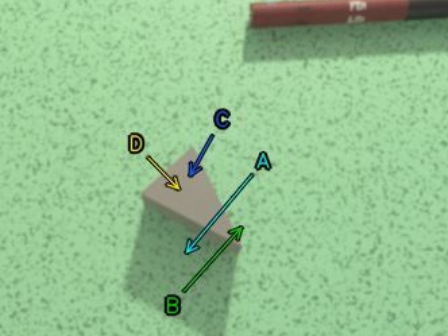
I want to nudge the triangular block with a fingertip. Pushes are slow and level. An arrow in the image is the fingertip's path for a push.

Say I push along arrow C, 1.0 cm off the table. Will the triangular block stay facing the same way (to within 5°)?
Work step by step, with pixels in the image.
The push goes from (212, 135) to (190, 175).
In the image, it goes mostly down.
The center of mass is at (191, 200).
The push's line passes left of the center of mass.
Pushing down, left of the center of mass, turns it counterclockwise.
Answer: No.
